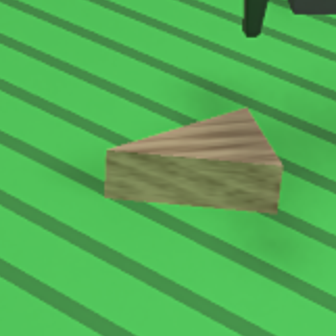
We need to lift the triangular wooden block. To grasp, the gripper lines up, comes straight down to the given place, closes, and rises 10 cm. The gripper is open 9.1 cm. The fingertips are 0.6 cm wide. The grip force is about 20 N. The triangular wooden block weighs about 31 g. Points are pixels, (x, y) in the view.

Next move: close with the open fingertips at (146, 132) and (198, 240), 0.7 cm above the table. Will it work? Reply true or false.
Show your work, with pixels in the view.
Way in: clear.
The fingers overlap it by 1.9 cm from their tips.
Width at the pads: 2.1 cm
Once gripped, the pads press on it about 20° from head-on.
Weight: about 31 g
Center of mass: (210, 164), 2.0 cm horizontally from the middle of where it's gripped
The pads can hold that.
Answer: true
